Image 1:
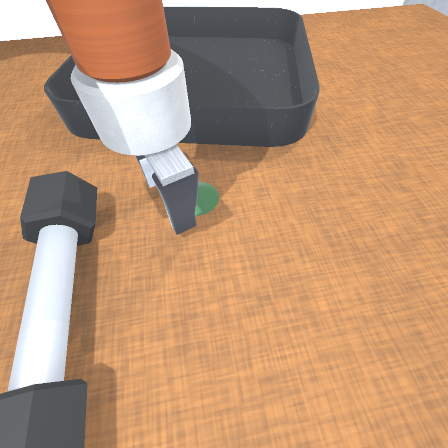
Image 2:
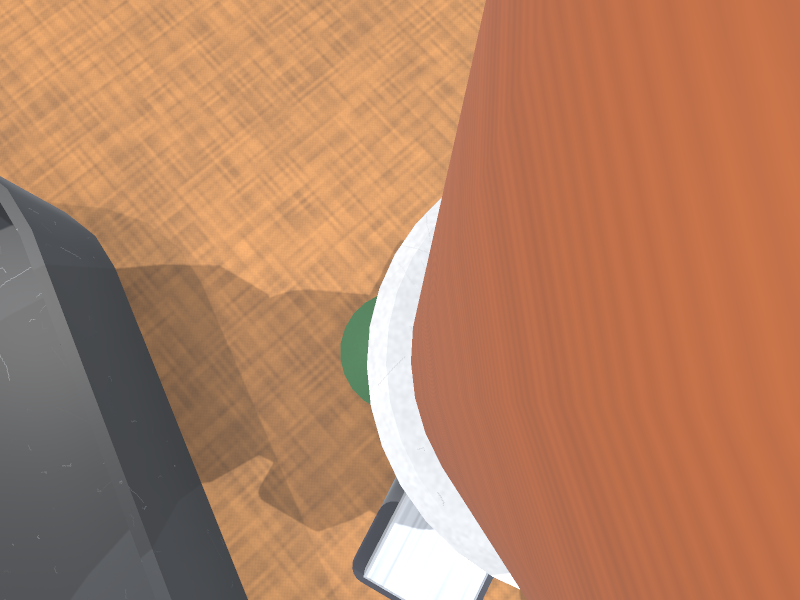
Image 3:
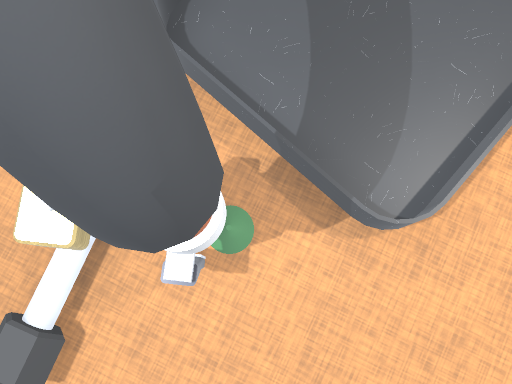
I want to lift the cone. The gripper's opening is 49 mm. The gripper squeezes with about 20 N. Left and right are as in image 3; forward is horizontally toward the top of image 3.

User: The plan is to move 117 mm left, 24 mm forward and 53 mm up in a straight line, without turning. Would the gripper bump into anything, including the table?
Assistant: Yes.
